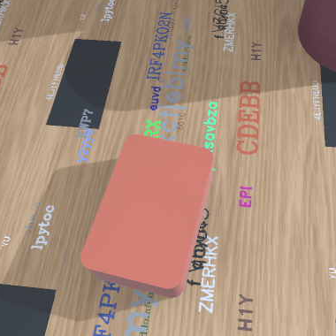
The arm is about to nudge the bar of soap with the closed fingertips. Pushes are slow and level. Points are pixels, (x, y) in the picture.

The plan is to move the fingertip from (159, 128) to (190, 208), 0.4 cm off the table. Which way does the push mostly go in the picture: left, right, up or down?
down

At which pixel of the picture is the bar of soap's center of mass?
(153, 212)

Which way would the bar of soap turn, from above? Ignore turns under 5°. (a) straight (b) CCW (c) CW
c
